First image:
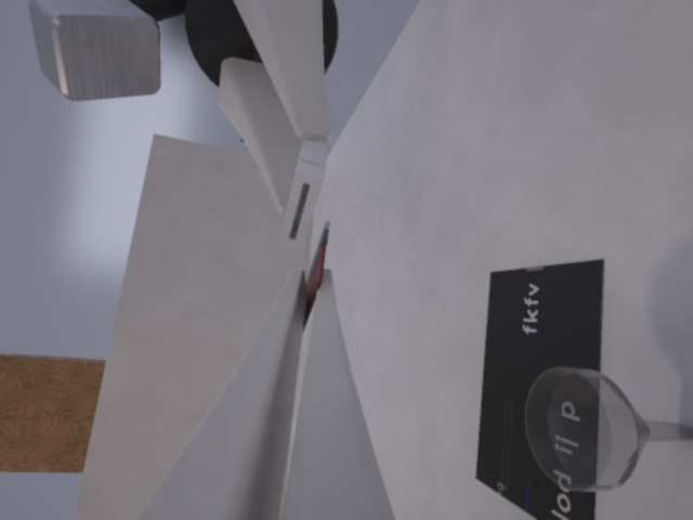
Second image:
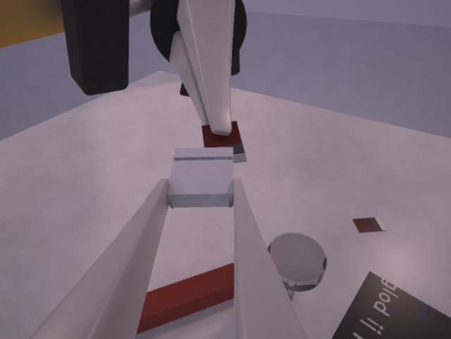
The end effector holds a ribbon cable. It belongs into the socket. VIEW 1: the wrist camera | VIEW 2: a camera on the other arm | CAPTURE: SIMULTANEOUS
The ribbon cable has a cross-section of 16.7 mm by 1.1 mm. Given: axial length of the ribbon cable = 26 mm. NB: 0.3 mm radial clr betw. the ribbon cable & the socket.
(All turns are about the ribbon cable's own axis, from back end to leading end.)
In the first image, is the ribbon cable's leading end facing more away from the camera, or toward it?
Away

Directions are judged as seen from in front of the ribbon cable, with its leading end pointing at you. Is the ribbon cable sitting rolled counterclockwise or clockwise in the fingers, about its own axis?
Counterclockwise

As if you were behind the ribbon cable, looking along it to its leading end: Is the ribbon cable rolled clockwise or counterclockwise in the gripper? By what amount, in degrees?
Clockwise, 22°
